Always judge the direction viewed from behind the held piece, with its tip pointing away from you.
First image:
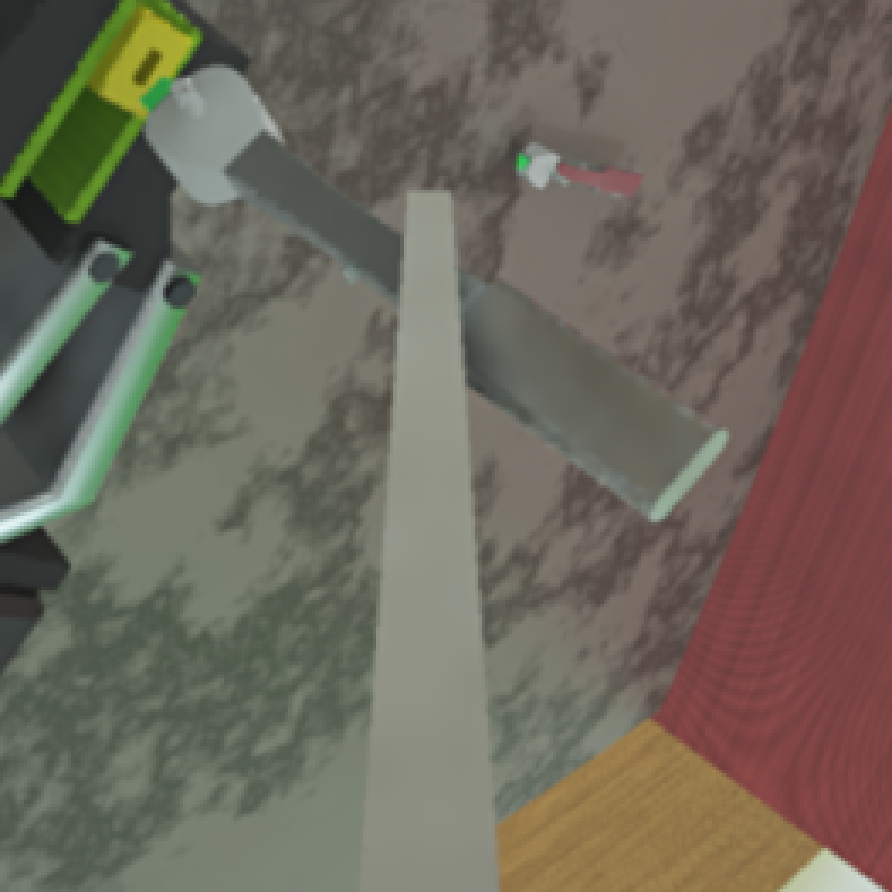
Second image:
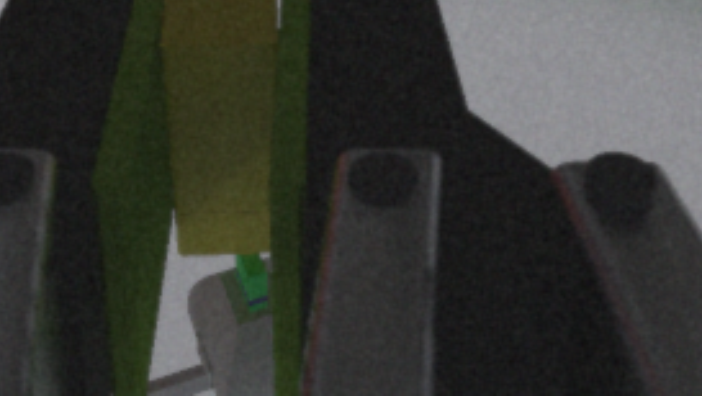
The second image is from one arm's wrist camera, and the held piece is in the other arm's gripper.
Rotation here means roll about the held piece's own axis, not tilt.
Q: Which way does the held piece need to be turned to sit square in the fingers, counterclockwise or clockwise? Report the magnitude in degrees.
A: clockwise, 25 degrees
